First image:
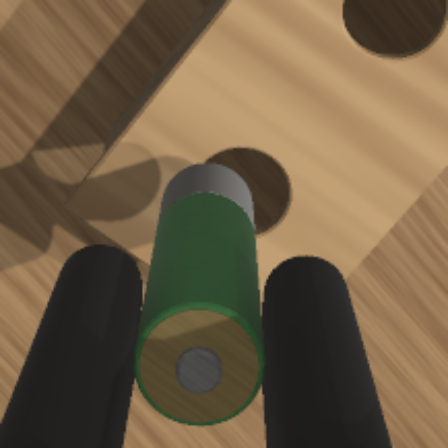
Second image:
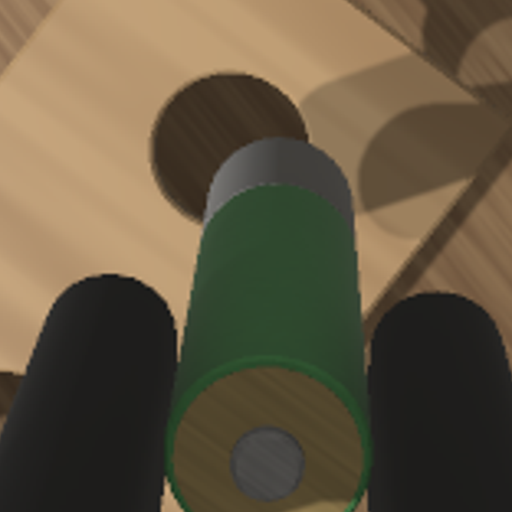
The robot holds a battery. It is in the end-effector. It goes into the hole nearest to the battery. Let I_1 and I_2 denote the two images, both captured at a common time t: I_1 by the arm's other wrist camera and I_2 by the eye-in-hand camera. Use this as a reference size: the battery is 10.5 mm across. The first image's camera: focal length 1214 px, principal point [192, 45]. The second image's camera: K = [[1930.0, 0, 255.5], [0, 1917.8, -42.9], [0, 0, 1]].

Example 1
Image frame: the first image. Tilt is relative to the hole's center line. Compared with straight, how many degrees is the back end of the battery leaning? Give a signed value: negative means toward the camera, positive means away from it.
-8°

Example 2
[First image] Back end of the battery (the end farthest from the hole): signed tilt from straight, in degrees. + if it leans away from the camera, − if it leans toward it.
-8°

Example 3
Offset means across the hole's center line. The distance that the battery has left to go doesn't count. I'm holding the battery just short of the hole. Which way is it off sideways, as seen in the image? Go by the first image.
Left.

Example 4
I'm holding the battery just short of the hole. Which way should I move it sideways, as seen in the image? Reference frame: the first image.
Right.

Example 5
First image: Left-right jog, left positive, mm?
-3.9 mm

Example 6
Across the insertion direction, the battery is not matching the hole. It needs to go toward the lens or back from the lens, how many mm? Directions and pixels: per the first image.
Back from the lens, 2.8 mm.
